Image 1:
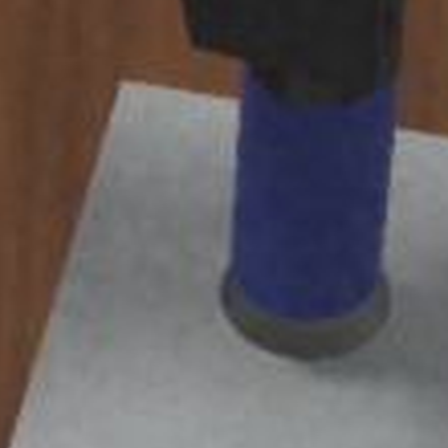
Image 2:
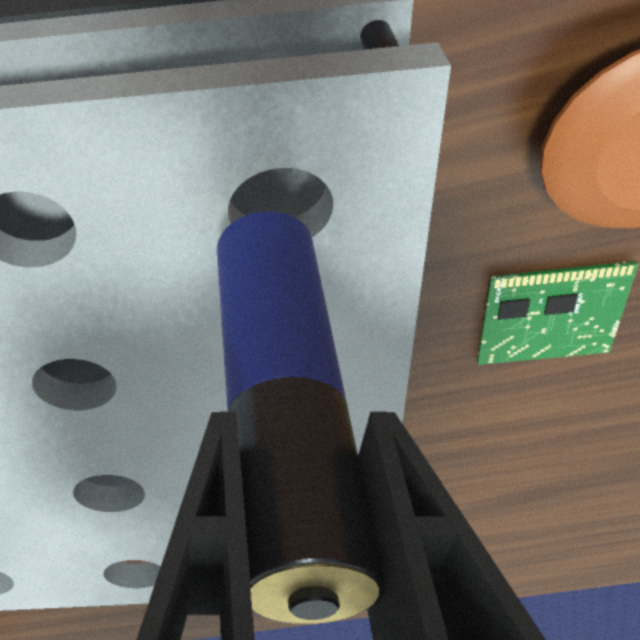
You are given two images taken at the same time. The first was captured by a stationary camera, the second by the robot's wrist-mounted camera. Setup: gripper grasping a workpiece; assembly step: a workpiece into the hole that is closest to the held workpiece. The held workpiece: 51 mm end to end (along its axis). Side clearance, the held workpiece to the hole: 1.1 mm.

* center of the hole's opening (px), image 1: [305, 294]
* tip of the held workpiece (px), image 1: [305, 265]
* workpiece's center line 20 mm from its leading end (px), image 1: [317, 119]
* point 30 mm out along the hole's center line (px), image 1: [324, 77]
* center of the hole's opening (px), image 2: [280, 209]
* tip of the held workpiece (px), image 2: [264, 245]
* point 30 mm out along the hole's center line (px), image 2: [306, 364]
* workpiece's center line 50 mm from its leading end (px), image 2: [312, 596]
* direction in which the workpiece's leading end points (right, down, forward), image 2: [0.00, -0.63, 0.78]
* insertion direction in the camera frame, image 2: [0.00, -0.63, 0.77]
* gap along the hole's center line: 7.8 mm
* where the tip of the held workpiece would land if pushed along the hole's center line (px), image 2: [259, 211]
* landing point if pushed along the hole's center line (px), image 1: [300, 319]
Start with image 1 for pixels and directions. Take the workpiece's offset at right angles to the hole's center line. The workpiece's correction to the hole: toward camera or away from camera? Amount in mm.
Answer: Away from camera, 3.2 mm.
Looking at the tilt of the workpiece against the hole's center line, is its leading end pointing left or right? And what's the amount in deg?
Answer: 0°
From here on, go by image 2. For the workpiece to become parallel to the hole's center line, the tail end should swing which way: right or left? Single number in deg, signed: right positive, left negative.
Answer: 0
